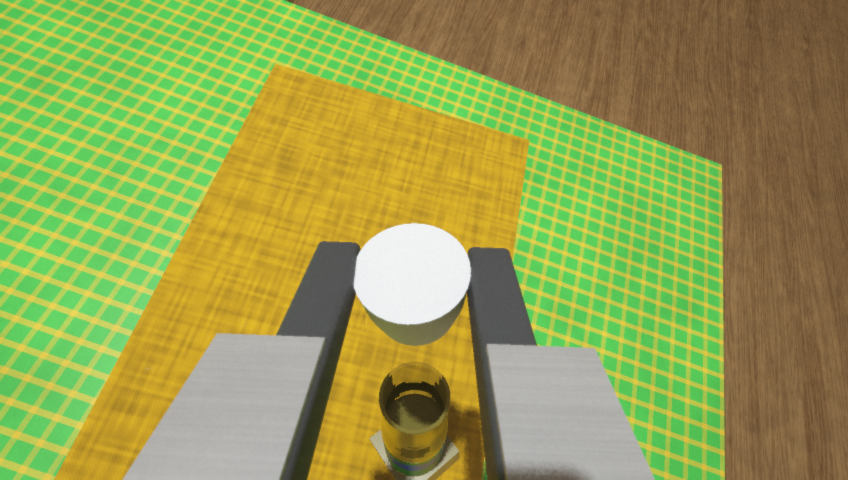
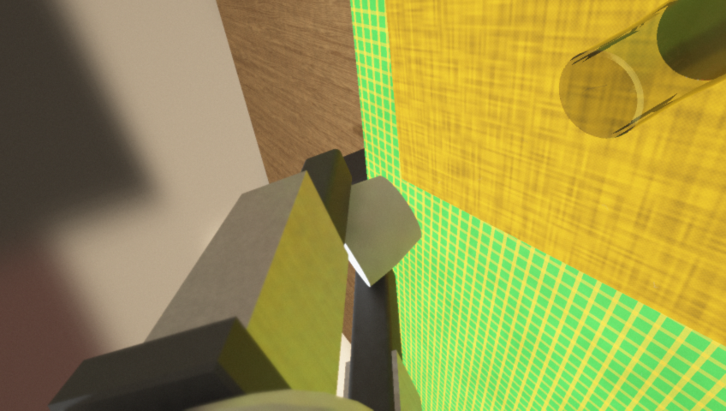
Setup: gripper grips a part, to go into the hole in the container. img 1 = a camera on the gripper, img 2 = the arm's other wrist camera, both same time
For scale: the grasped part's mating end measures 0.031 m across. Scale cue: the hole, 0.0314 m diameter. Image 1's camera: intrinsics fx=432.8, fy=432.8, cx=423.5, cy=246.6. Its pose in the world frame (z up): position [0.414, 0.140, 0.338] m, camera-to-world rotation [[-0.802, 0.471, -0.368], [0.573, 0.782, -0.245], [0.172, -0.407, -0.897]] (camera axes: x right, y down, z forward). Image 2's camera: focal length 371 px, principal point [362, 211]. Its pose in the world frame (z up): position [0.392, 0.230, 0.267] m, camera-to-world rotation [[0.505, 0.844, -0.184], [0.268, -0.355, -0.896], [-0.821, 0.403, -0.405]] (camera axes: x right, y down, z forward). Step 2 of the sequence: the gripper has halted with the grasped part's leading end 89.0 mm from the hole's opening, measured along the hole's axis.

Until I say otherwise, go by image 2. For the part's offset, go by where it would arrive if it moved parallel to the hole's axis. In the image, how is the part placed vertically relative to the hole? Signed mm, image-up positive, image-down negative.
+0.6 mm
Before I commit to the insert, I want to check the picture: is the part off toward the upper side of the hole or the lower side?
It's off toward the upper side in the picture.
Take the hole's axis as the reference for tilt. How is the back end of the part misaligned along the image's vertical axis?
Tilted down
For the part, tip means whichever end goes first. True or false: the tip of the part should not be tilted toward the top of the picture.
True
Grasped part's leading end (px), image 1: [416, 308]
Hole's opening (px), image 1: [414, 395]
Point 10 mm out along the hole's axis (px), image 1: [414, 389]
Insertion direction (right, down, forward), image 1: [-0.02, 0.59, 0.81]
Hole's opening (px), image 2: [596, 96]
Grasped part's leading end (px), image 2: [398, 207]
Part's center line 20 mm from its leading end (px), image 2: [350, 239]
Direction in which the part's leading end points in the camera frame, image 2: [0.83, -0.54, 0.16]
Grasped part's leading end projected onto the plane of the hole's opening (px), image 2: [593, 96]
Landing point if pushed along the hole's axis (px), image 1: [415, 393]
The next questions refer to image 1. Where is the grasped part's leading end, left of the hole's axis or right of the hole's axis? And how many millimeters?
Right, 0.1 mm
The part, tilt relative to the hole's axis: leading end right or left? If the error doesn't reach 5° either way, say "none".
none
